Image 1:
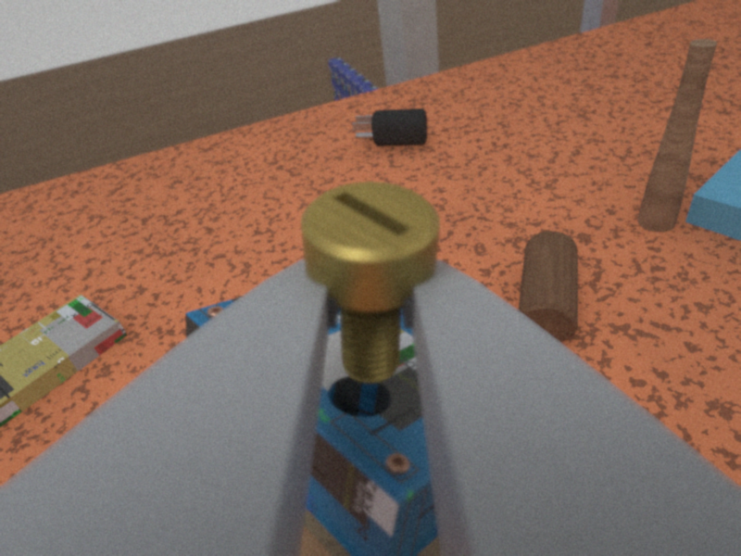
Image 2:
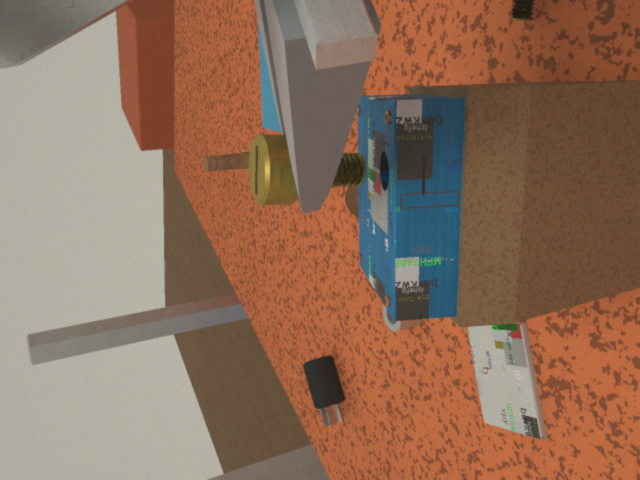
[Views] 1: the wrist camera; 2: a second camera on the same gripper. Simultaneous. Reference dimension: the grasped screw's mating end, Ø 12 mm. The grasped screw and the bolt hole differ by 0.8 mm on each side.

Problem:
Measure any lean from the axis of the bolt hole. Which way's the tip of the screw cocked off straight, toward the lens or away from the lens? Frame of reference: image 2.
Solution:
Away
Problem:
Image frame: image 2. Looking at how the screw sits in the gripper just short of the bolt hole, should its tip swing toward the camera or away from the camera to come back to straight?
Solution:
Its tip should swing 15° toward the camera.
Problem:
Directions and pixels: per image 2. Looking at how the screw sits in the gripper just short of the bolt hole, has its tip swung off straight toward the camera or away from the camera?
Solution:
Its tip has swung 15° away from the camera.
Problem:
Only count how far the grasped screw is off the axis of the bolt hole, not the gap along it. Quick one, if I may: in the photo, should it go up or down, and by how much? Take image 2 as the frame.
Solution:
Down, 1.0 mm
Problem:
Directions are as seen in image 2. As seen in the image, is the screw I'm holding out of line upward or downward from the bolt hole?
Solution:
upward
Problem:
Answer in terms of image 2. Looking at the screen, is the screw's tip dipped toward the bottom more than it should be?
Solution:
Yes
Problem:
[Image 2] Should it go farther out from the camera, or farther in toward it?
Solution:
Farther in toward the camera, 0.7 mm.
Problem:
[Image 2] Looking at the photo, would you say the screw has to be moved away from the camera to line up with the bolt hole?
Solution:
No
